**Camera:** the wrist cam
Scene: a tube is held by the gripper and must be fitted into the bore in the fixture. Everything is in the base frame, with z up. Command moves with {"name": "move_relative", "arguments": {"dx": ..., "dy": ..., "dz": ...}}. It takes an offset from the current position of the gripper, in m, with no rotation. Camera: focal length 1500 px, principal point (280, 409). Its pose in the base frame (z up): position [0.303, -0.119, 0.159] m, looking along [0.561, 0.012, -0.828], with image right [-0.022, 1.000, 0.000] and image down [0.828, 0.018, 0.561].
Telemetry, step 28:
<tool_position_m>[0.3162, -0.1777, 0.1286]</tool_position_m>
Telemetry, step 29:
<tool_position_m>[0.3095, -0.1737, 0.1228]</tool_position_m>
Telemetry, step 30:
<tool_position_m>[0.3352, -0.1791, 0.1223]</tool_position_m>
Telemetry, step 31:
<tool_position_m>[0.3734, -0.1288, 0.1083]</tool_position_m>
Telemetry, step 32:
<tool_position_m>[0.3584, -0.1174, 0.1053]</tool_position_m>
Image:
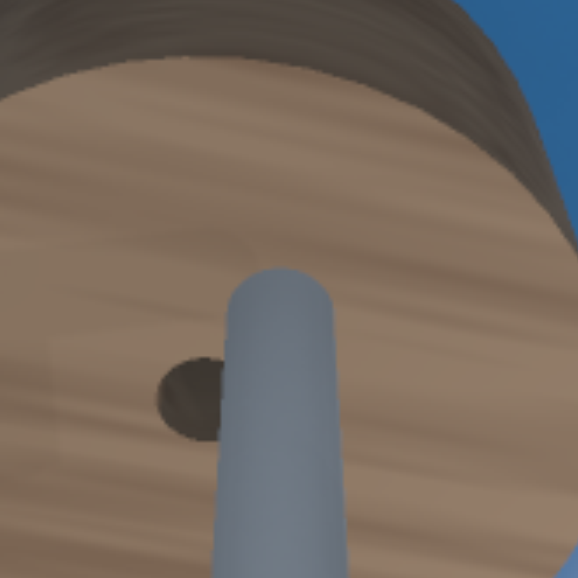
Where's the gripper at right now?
[0.3584, -0.1174, 0.1053]
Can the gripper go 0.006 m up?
{"name": "move_relative", "arguments": {"dx": 0.0000, "dy": 0.0000, "dz": 0.0060}}
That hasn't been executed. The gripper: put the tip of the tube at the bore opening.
{"name": "move_relative", "arguments": {"dx": 0.0125, "dy": -0.0057, "dz": -0.0075}}
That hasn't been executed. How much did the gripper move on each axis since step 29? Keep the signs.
[0.0489, 0.0563, -0.0175]
